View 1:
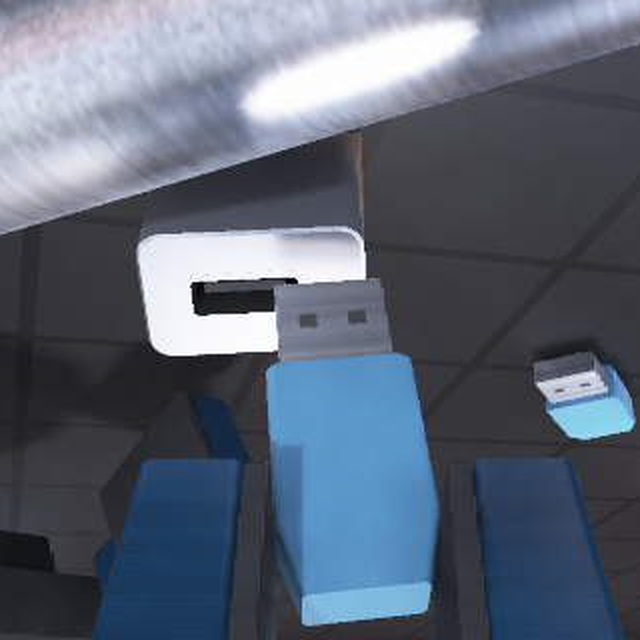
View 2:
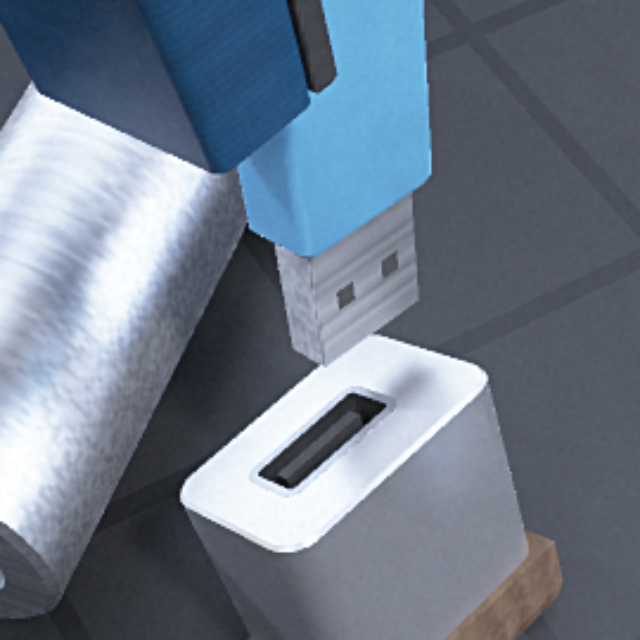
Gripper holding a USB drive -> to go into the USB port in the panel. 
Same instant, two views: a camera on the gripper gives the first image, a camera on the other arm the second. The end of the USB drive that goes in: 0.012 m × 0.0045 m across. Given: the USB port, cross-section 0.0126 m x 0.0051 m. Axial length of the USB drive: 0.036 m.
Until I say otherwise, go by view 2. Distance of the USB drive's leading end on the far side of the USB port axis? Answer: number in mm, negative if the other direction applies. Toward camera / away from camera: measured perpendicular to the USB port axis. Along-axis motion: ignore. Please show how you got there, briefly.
View 2: tip at [356, 325], USB port at [322, 440]
View 1: tip at [327, 293], USB port at [245, 296]
Let g be the gap along the axis, d the offset away from view 2's camera, and s the offset to the right in view 2
s ≈ 6.3 mm
In view 2 it looks 8.3 mm out along the axis: 0.82 g + 0.57 d - 0.02 s = 8.3
In view 1 it looks -0.8 mm out along the axis: 0.6 g - 0.72 d + 0.35 s = -0.8
Solving: g = 4.7 mm, d = 8.1 mm
Answer: 8.1
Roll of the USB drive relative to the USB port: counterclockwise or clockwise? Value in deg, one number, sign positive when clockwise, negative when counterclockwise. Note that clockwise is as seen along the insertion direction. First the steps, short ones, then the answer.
Across its tip, its midline runs from [308, 359] to [402, 291]
Matched to the USB port, that would run from [309, 360] to [401, 291]
So it's rolled about 2° clockwise
Answer: 2
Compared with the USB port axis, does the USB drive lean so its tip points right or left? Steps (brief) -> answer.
Tip at [356, 325]
20 mm back along its center line: [330, 110]
If it were straight, that would be at [285, 108]
The difference has a component of 40.9 px right
At about 13.0 px/mm, that's 40.9 / 13.0 = 3.1 mm
Its tail end leans asin(3.1 / 20) = 9° that way, so its tip points left
Answer: left
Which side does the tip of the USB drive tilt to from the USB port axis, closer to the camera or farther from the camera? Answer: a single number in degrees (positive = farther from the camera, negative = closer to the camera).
7
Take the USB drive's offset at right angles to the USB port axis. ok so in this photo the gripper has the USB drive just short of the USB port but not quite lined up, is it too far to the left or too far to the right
too far to the right
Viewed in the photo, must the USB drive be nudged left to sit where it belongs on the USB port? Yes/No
Yes
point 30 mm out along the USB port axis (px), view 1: [231, 492]
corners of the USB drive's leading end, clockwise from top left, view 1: [274, 283], [380, 276], [378, 303], [274, 310]
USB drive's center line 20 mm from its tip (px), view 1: [346, 444]
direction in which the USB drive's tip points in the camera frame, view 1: [-0.13, -0.65, 0.75]
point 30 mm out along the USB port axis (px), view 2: [196, 111]
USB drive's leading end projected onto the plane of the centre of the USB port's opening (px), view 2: [370, 367]
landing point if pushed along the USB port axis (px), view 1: [326, 269]
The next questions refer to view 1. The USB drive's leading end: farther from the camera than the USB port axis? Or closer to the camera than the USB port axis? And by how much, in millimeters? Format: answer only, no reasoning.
4.0 mm closer
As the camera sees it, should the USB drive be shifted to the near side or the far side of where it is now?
the far side
